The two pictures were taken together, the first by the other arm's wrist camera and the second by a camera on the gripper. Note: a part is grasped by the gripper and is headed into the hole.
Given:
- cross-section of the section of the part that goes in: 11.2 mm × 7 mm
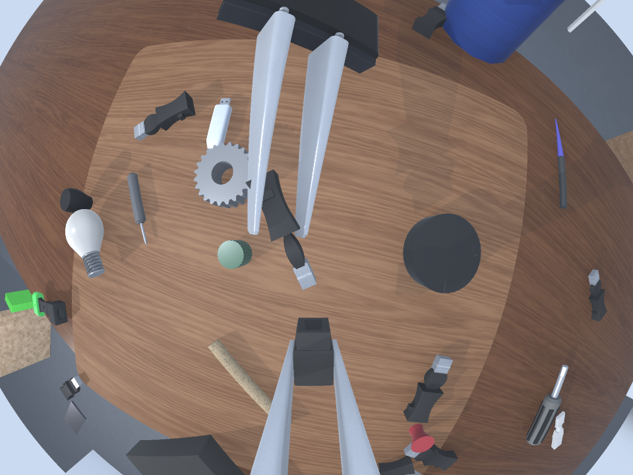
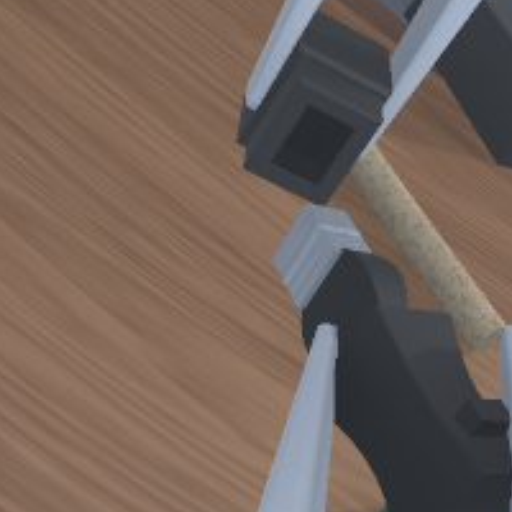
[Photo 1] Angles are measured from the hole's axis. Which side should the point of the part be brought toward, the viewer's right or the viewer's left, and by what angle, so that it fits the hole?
The viewer's left, 23.3°
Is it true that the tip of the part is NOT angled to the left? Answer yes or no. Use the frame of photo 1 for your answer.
yes
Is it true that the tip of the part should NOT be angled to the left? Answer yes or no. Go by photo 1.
no
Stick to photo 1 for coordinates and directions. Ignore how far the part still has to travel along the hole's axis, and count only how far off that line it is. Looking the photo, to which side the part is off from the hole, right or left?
Left
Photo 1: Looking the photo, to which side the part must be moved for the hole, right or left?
Right
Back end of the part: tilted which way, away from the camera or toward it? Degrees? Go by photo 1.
Toward the camera, 4.1°
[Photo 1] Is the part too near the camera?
No
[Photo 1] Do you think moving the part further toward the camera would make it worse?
No
